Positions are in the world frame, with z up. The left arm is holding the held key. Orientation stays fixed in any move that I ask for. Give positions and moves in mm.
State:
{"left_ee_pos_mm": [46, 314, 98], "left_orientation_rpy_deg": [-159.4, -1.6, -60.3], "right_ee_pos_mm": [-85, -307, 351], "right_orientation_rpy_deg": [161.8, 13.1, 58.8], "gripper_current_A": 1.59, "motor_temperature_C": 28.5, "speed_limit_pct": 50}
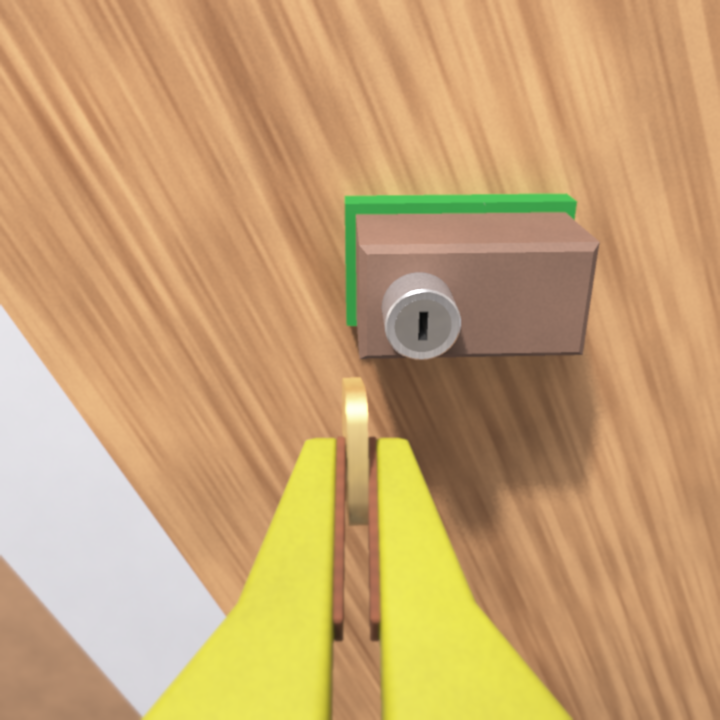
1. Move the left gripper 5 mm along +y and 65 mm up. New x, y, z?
[46, 319, 163]
